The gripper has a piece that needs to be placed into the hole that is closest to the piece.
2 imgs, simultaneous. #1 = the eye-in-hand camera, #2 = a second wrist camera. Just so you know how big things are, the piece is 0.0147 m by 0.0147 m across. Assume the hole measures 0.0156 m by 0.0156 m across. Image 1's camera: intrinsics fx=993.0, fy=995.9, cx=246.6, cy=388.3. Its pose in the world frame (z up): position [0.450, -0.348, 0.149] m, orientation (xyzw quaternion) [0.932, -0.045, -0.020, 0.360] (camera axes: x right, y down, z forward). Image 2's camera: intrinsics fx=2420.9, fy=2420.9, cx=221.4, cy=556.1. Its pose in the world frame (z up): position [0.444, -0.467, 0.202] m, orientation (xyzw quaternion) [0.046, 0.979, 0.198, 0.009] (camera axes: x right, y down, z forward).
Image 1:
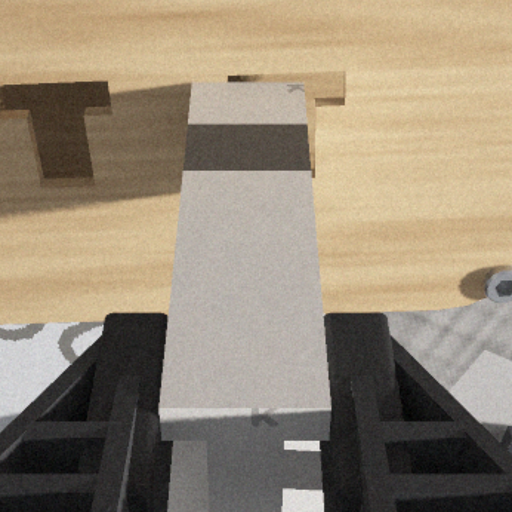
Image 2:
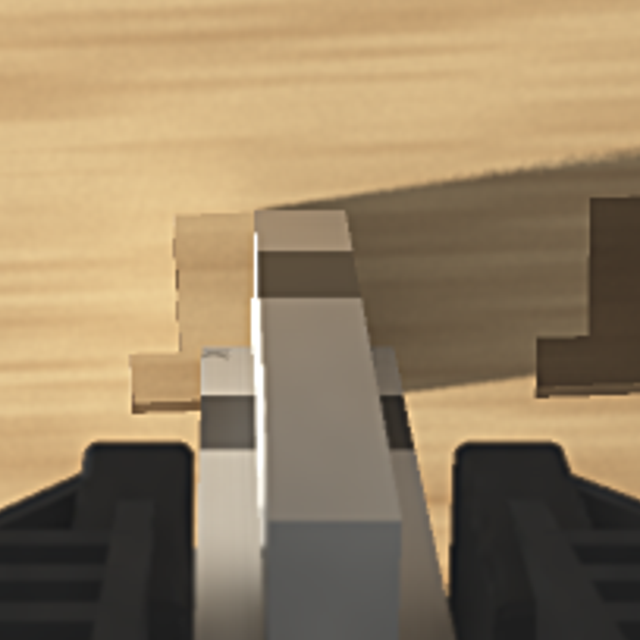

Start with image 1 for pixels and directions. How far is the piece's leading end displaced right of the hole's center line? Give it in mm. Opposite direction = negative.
-5
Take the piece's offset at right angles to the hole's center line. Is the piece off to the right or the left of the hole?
It's off to the left.
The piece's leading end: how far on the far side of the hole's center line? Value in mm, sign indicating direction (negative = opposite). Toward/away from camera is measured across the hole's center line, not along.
1
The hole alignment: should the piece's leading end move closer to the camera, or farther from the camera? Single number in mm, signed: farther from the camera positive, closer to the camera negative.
-1
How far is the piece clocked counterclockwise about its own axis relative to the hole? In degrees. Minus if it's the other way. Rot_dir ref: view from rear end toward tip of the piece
-2
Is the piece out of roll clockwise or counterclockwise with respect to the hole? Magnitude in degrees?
2° clockwise
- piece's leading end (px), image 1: (248, 133)
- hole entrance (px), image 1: (286, 128)
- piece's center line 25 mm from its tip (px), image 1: (247, 236)
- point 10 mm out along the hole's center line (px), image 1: (288, 165)
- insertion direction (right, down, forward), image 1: [0.00, -0.67, 0.74]
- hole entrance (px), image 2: (228, 313)
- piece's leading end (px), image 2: (298, 304)
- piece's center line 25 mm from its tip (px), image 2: (309, 414)
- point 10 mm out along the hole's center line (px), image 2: (229, 354)
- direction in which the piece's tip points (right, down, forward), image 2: [0.00, -0.39, 0.92]
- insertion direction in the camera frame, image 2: [0.00, -0.39, 0.92]
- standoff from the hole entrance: 0 mm
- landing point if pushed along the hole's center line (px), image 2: (298, 303)
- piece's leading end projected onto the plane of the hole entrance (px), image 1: (248, 133)
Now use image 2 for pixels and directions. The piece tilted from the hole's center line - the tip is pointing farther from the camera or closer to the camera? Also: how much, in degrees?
0°
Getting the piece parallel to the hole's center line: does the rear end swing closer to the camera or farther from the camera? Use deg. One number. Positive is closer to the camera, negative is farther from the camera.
0
